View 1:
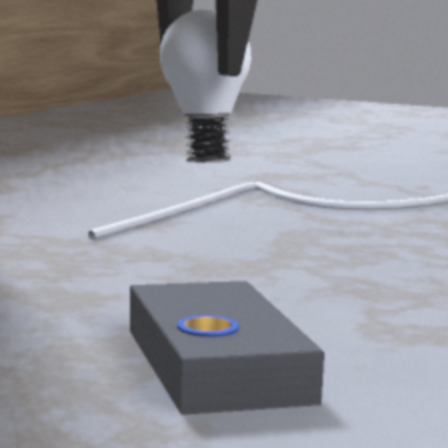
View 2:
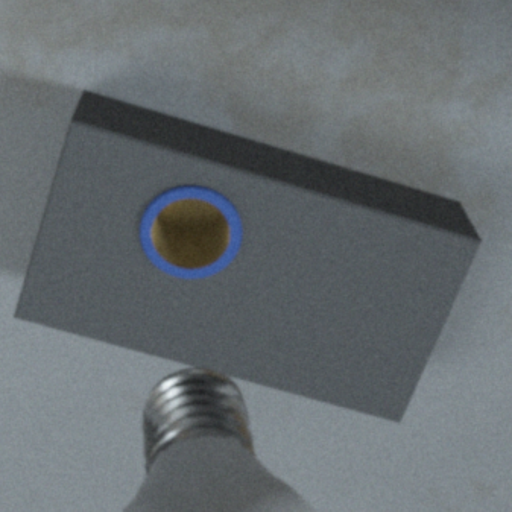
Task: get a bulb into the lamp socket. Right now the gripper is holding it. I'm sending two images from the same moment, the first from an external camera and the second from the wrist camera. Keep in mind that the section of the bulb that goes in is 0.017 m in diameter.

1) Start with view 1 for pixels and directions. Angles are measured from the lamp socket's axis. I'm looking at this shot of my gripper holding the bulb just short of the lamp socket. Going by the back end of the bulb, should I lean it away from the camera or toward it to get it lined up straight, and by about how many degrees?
Toward the camera, 5.3°

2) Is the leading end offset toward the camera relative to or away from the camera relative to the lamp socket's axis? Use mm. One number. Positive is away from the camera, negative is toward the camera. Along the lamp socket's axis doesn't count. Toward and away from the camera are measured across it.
+2

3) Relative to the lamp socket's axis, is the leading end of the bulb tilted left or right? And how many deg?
Right, 3.4 deg

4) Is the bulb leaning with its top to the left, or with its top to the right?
Top to the left

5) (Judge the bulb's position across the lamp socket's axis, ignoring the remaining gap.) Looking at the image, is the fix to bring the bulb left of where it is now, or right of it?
The fix is to bring it right.

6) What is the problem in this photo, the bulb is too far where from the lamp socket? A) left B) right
A
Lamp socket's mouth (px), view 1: [208, 324]
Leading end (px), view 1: [208, 161]
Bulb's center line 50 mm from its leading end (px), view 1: [204, 16]
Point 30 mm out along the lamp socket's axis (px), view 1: [210, 245]
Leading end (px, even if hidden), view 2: [193, 409]
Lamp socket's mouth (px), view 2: [190, 234]
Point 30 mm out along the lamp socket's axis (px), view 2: [186, 308]
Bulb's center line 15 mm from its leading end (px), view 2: [202, 476]
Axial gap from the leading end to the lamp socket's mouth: 60 mm
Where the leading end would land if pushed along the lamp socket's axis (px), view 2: [200, 232]
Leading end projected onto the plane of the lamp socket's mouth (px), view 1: [203, 322]
